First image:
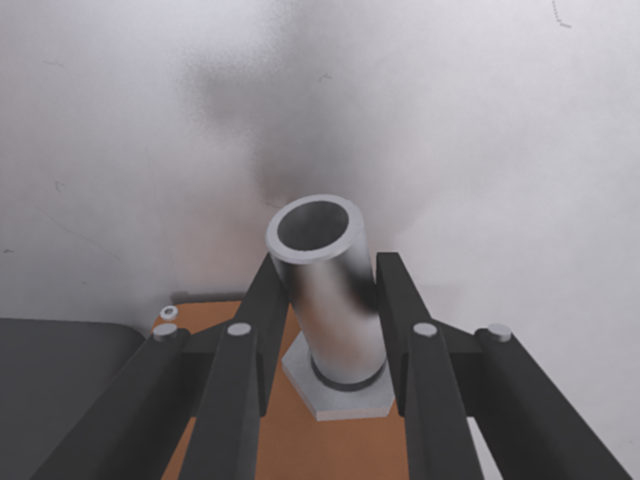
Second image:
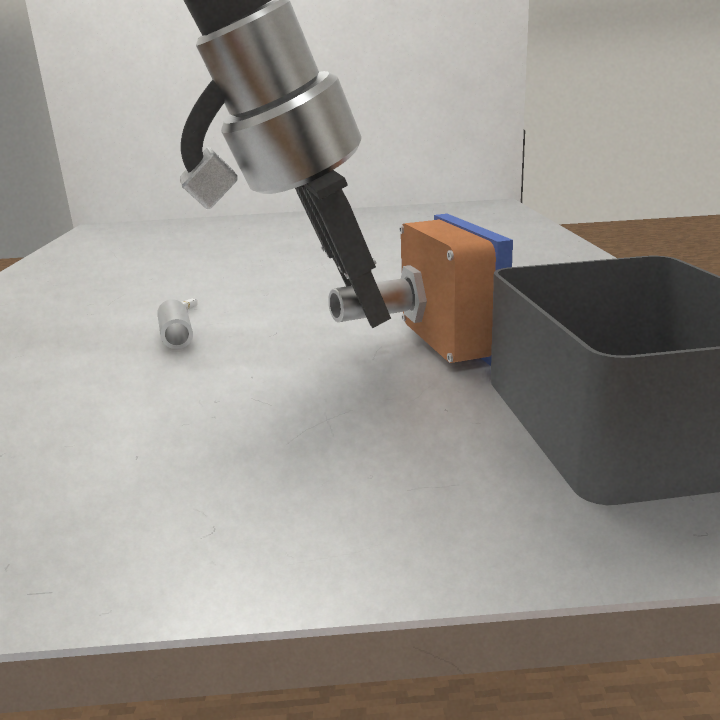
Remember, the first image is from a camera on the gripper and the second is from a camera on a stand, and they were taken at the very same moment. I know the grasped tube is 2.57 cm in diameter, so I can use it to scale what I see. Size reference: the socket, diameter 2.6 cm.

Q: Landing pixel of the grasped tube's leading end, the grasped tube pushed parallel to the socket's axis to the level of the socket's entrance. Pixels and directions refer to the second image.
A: (408, 294)
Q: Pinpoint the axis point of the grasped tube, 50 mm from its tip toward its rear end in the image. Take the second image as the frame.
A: (346, 303)
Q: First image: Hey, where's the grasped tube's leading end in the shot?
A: (350, 349)
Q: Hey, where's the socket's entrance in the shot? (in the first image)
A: (346, 356)
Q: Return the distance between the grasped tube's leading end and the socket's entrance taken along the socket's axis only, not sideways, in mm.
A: 3.7 mm
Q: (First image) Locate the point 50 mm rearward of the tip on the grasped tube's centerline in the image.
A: (320, 250)
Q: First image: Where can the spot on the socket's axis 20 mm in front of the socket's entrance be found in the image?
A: (348, 319)
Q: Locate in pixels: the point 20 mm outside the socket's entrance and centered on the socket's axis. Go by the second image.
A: (384, 297)
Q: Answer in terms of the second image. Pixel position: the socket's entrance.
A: (408, 294)
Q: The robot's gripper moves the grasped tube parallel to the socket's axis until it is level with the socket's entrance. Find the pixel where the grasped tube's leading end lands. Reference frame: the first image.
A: (349, 355)
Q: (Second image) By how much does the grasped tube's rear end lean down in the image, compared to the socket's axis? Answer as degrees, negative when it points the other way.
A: 1
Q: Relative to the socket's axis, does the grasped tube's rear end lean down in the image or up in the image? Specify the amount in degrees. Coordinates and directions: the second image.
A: Down, 1°
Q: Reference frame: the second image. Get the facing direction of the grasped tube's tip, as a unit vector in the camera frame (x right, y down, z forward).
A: [0.89, -0.17, 0.43]
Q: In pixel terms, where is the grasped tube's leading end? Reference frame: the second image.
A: (403, 294)
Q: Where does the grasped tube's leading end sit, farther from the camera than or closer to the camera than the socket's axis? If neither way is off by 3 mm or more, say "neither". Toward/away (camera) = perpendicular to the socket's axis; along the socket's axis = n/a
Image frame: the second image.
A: neither
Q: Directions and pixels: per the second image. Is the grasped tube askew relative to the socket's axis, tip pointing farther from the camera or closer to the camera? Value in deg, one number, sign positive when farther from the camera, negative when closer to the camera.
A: 12
